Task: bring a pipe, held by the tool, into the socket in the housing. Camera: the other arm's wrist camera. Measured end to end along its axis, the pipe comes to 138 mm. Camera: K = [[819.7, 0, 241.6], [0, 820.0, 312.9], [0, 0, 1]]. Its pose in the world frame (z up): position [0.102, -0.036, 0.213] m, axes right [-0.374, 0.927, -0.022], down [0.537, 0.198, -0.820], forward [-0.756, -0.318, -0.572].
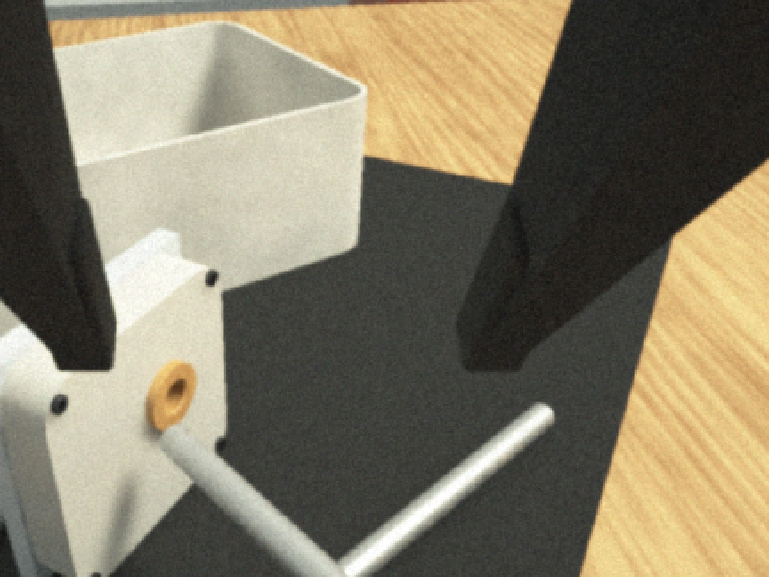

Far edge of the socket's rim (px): (183, 400)
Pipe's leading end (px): (172, 438)
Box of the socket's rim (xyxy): [165, 380, 185, 413]

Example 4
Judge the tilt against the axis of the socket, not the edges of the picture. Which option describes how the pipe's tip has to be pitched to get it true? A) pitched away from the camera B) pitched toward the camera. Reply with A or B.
B

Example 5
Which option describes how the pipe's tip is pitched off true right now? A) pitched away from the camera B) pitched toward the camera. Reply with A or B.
A

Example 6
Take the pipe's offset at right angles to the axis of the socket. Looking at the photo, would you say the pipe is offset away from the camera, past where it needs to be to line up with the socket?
No

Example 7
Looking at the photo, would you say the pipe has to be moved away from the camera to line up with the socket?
Yes
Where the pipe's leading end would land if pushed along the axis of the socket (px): (145, 425)
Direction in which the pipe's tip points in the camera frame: [-0.62, -0.44, 0.65]
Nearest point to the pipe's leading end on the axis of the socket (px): (203, 408)

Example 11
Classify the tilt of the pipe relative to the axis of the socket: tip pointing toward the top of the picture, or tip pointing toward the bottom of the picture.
Up
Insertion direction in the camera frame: [-0.85, -0.29, 0.45]

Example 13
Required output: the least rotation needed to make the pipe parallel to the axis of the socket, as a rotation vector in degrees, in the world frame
[0, 0, 19]

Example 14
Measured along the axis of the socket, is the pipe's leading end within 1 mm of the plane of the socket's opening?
No
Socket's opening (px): (175, 397)
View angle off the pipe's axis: 51.3 degrees

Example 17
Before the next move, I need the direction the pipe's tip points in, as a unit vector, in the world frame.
[-0.49, -0.87, 0.00]
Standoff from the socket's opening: 10.0 mm
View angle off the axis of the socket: 61.1 degrees
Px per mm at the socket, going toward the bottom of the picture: 3.3
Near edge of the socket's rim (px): (168, 393)
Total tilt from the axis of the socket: 19.0 degrees
